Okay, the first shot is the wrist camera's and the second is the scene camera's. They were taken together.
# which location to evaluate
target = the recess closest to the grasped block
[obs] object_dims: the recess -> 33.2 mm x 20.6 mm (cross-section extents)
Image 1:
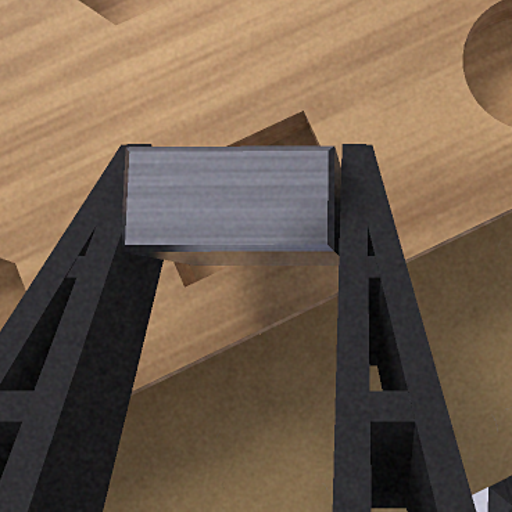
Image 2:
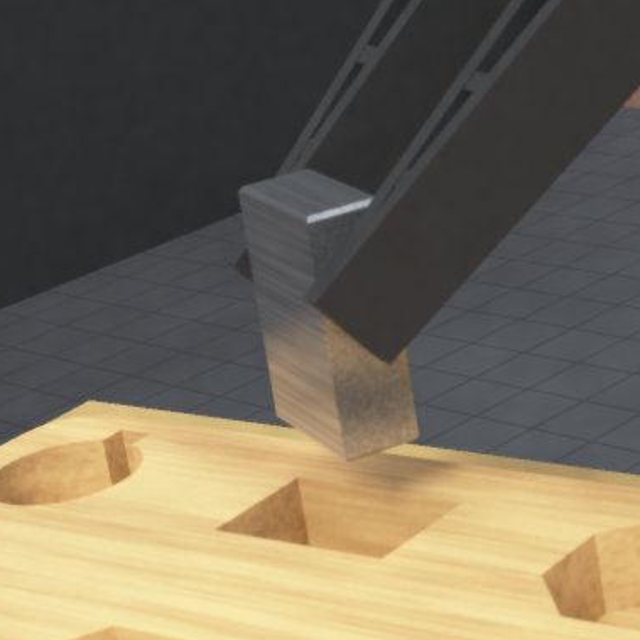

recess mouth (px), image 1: [245, 197]
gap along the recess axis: 10 mm
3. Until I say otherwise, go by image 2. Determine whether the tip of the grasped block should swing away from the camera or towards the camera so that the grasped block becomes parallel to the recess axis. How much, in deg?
1° towards
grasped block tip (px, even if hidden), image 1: [273, 228]
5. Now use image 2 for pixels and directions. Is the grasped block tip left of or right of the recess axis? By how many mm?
4 mm right
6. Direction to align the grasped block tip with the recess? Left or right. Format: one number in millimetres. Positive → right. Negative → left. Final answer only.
-4
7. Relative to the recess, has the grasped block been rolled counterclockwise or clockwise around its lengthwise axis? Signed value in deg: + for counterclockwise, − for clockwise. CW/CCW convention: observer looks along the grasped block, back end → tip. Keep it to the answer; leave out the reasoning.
-26
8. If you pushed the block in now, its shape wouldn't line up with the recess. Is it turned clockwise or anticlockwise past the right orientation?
It's turned clockwise past it.
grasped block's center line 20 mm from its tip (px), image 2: [327, 310]
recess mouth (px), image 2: [337, 516]
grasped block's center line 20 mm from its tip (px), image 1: [254, 215]
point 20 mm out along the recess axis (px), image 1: [224, 179]
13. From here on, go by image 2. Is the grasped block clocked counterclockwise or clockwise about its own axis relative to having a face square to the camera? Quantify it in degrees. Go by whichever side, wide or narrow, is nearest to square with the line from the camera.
23° counterclockwise
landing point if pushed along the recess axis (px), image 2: [357, 490]
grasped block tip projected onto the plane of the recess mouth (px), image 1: [280, 234]
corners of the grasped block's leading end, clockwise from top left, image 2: [283, 420], [345, 400], [413, 440], [348, 462]
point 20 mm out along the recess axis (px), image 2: [315, 396]
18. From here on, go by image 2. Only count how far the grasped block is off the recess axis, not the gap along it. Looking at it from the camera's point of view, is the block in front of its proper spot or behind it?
behind
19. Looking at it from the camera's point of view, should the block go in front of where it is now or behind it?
front
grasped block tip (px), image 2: [347, 430]
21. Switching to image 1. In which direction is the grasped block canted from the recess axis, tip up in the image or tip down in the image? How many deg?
0°
